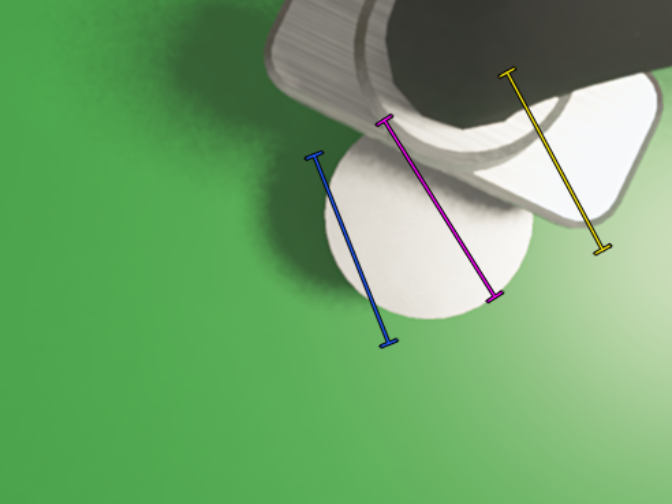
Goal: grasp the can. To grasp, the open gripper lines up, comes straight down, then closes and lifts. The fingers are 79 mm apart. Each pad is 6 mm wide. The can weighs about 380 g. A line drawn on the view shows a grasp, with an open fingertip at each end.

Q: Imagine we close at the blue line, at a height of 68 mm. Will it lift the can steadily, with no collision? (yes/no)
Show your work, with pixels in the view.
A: Open fingertips: (314, 155) and (388, 343)
Way in: clear.
The fingers overlap it by 42 mm from their tips.
They meet a corner or a slope.
That's too steep for friction to hold.
Answer: no
